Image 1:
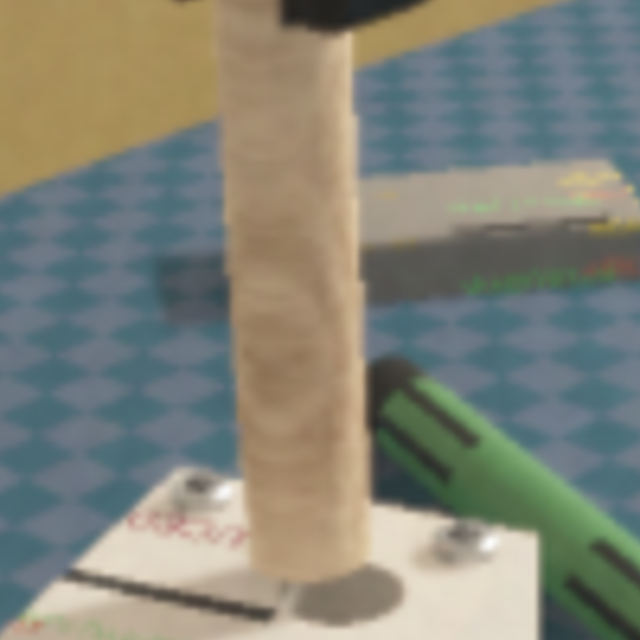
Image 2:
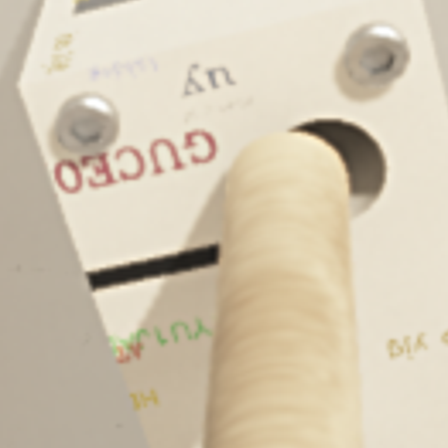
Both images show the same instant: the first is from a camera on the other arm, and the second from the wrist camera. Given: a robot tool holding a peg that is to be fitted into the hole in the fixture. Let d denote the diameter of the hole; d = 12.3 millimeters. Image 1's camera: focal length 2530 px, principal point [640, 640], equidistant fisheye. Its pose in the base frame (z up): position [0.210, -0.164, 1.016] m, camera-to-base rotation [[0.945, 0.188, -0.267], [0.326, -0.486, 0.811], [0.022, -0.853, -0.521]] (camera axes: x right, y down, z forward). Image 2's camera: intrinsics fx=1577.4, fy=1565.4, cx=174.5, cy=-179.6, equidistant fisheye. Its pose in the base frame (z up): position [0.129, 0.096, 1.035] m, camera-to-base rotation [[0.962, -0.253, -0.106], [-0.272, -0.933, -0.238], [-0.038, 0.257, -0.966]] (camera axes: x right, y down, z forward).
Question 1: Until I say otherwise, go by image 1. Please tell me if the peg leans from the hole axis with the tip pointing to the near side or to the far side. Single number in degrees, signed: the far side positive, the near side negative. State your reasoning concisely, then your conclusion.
Tip at [309, 552]
30 mm back along its center line: [293, 256]
If it were straight, that would be at [297, 261]
The difference has a component of 4.7 px to the far side
At about 4.28 px/mm, that's 4.7 / 4.28 = 1.1 mm
Its tail end leans asin(1.1 / 30) = 2° that way, so its tip points to the near side
=> -2
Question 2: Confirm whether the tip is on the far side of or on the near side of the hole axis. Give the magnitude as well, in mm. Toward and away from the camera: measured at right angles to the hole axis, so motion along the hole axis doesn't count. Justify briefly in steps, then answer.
Image 1: tip at [309, 552], hole at [341, 593]
Image 2: tip at [287, 185], hole at [325, 173]
Let g be the gap along the axis, d the offset away from image 1's camera, and s the offset to the right in image 1
s ≈ -2.8 mm
In image 1 it looks 4.0 mm out along the axis: 0.86 g + 0.5 d = 4.0
In image 2 it looks 0.8 mm out along the axis: 0.47 g - 0.73 d - 0.5 s = 0.8
Solving: g = 3.0 mm, d = 2.8 mm
=> far side, 2.8 mm
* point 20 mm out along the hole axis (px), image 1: [333, 403]
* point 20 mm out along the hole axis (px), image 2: [336, 276]
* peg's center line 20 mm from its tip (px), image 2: [285, 289]
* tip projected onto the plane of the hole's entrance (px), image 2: [286, 171]
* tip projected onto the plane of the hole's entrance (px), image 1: [311, 579]
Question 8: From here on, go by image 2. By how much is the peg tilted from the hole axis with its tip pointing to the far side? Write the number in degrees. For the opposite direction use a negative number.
+1
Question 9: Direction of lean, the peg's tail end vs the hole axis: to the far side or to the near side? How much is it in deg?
near side, 1°
